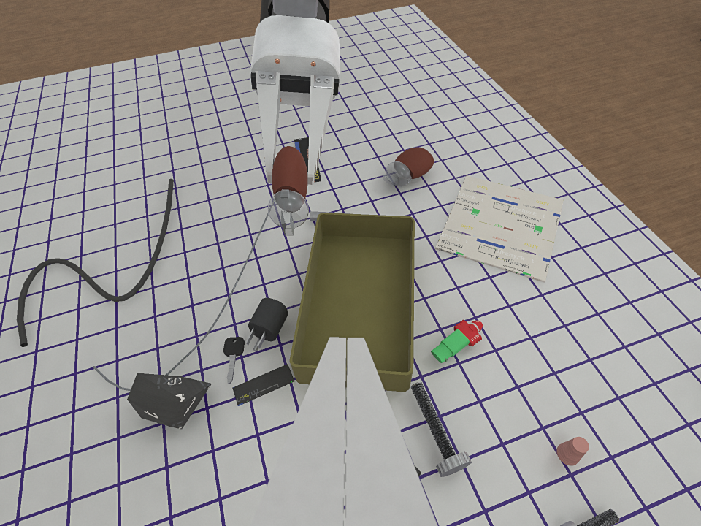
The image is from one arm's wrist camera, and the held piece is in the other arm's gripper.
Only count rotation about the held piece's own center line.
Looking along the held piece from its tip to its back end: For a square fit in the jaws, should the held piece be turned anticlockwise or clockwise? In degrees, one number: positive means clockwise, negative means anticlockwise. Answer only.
8.0
